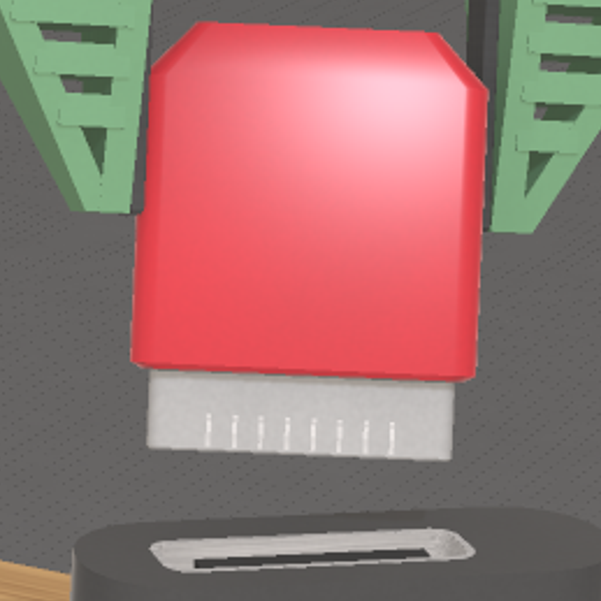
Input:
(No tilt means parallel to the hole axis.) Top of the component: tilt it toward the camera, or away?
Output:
Toward
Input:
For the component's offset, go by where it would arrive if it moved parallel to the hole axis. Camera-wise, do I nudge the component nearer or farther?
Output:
nearer
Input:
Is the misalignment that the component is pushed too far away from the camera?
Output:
Yes
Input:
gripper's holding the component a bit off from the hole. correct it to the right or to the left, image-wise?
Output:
to the right
